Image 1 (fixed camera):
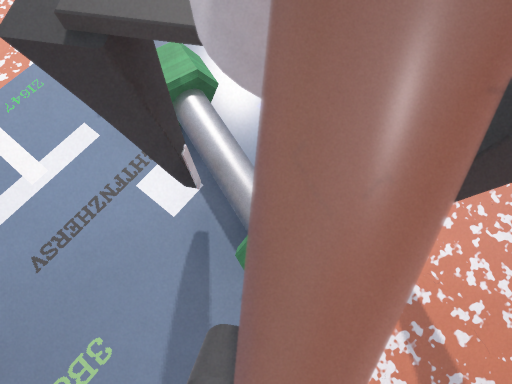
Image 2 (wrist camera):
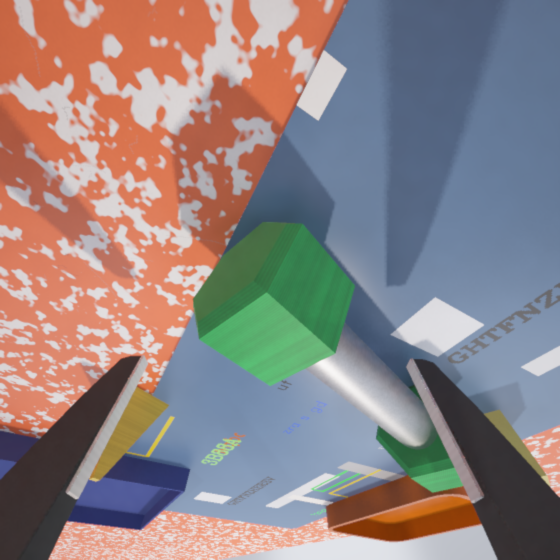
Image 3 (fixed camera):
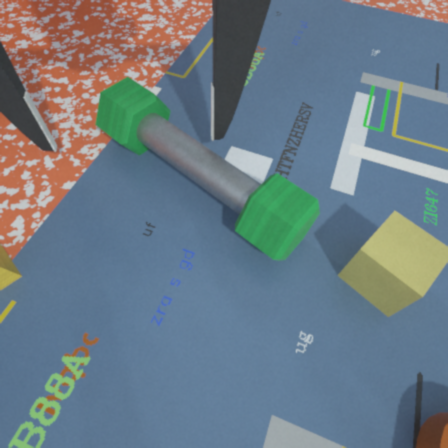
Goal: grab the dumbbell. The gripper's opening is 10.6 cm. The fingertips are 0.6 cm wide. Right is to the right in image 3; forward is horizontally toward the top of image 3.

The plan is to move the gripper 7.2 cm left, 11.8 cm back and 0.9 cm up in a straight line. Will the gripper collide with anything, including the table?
Yes.
